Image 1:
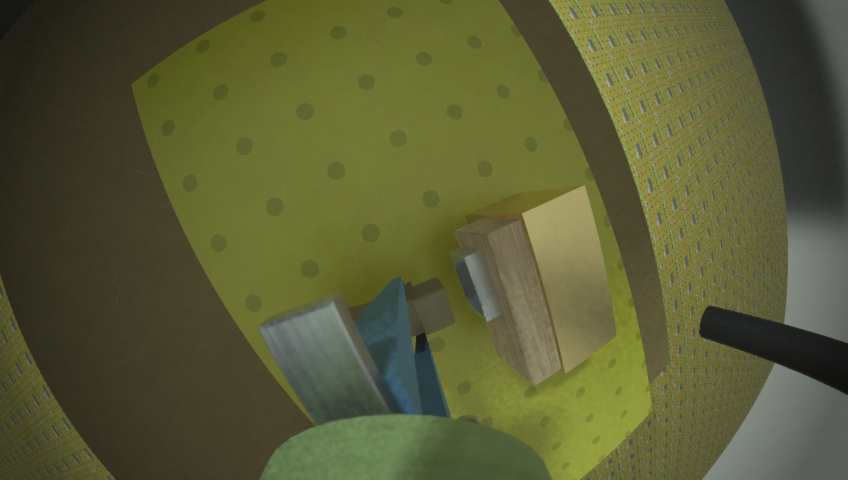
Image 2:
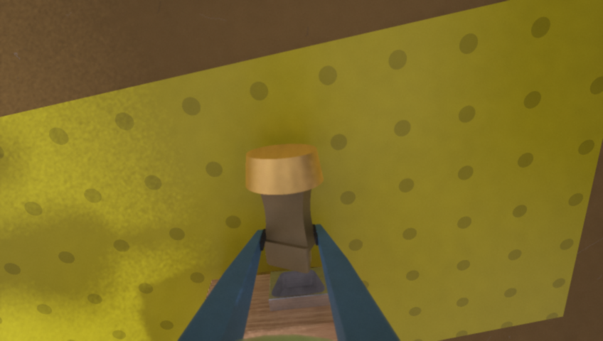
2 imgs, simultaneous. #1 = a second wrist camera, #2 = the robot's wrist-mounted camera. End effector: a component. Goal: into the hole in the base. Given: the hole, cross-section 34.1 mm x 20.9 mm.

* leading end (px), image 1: (445, 297)
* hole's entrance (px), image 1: (467, 286)
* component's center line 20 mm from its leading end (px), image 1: (411, 311)
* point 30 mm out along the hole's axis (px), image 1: (417, 309)
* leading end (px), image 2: (292, 261)
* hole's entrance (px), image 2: (297, 281)
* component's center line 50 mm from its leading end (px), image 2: (285, 190)
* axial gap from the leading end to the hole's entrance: 12.7 mm
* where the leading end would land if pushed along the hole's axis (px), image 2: (294, 276)
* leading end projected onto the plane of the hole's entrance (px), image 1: (465, 287)
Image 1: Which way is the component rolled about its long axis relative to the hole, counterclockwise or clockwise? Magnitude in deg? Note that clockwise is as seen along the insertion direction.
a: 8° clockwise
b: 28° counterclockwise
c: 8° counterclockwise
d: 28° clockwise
d
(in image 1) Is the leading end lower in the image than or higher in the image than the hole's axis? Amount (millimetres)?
lower, 0.2 mm
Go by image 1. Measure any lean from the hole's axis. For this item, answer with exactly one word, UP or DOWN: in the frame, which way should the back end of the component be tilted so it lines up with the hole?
DOWN
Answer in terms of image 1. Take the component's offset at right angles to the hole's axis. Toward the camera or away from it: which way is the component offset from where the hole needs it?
Away
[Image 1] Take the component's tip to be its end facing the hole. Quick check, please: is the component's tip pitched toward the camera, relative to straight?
Yes
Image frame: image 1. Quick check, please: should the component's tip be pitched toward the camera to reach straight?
No
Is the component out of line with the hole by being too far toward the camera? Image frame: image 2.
No
